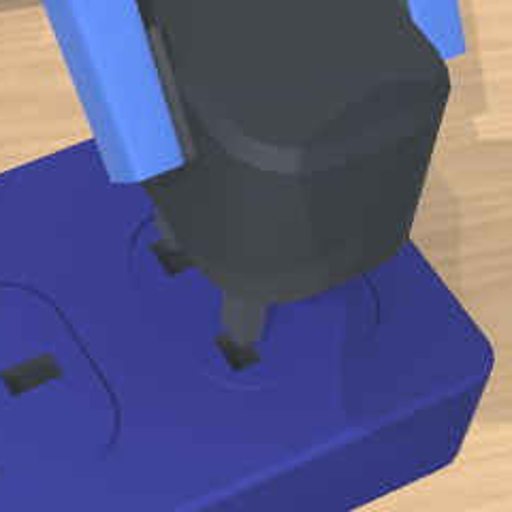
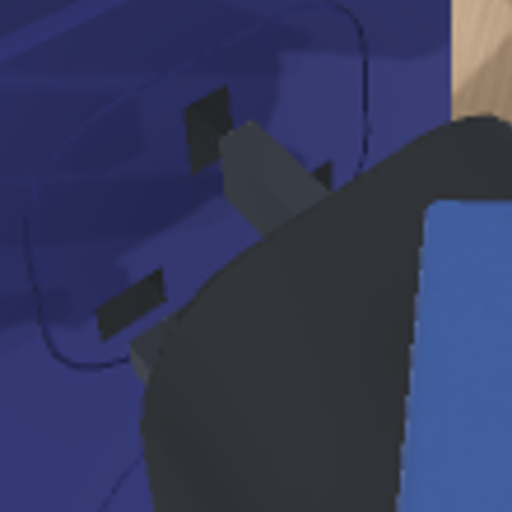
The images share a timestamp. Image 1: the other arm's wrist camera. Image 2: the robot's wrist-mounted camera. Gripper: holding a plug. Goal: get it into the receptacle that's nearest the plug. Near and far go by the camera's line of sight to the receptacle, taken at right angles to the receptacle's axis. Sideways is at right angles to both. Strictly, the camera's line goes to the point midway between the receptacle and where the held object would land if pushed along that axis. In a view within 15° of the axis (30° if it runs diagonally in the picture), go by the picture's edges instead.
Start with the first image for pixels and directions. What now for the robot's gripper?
It's lined up and straight, so guide it straight in.
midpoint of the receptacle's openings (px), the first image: (253, 280)
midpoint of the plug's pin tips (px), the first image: (256, 262)
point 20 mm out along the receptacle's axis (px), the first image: (266, 198)
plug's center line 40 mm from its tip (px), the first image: (285, 78)
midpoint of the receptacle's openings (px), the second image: (215, 182)
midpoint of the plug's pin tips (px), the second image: (241, 209)
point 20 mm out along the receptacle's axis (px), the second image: (331, 302)
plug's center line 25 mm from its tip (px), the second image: (396, 370)
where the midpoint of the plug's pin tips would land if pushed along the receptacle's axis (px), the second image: (215, 182)
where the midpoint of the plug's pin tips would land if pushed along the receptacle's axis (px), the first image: (253, 280)
